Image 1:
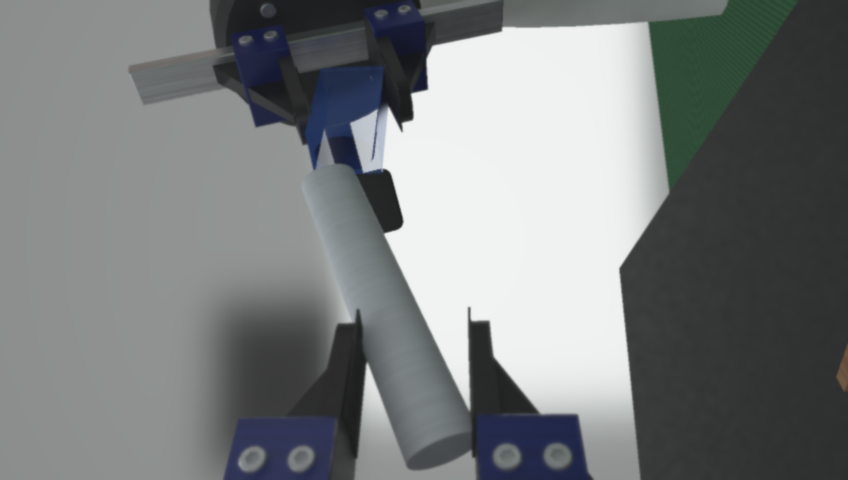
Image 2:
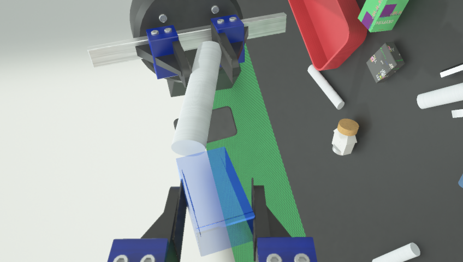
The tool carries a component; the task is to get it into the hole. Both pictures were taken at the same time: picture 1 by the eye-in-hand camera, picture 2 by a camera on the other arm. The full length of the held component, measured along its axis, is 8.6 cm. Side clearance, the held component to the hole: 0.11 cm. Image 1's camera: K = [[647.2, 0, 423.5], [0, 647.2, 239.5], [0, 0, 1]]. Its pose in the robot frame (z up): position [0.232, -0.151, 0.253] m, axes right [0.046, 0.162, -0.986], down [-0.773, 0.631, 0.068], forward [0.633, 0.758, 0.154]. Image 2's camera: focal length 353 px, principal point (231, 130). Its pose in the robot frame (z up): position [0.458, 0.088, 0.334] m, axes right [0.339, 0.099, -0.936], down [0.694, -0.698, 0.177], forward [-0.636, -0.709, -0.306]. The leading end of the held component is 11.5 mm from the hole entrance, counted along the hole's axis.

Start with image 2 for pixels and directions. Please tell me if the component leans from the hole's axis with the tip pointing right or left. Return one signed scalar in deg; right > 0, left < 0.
-21
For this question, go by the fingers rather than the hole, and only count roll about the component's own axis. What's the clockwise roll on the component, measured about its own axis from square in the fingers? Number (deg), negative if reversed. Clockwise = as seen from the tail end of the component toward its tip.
0
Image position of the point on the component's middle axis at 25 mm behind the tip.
(196, 112)
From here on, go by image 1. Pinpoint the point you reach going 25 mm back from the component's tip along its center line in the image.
(353, 238)
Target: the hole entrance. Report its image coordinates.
(344, 153)
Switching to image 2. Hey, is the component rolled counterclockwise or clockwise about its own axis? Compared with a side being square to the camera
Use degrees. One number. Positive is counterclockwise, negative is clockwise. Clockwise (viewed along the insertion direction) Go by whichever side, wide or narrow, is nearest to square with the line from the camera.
-15
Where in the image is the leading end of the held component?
(188, 148)
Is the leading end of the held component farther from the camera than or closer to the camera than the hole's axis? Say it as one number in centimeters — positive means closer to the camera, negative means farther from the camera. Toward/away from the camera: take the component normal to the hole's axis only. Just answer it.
0.06
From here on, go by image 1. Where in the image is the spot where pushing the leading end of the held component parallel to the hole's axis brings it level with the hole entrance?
(333, 154)
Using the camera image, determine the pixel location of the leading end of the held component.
(328, 180)
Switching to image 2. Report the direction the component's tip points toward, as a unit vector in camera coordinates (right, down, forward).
[-0.07, 0.68, -0.73]
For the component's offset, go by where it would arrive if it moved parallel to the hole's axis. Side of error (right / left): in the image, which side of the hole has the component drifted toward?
Left
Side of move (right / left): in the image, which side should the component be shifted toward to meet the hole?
Right
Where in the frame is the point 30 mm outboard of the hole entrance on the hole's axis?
(186, 121)
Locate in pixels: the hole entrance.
(202, 165)
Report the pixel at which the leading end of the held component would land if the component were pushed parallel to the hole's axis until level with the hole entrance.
(194, 166)
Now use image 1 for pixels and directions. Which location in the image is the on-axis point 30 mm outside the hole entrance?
(332, 225)
